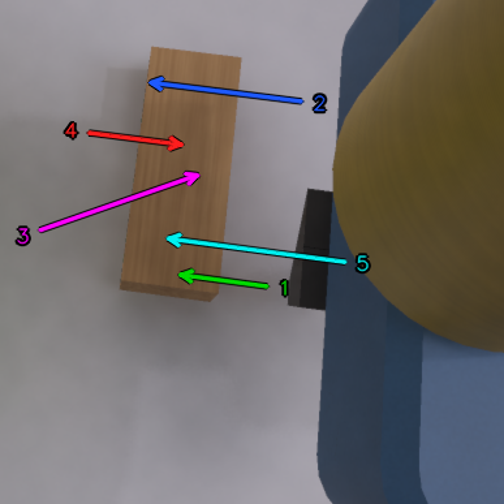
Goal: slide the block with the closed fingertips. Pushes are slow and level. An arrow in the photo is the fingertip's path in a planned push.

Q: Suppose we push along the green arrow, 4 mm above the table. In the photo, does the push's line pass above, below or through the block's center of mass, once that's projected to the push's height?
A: Below it

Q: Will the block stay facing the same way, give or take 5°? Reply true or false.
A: false
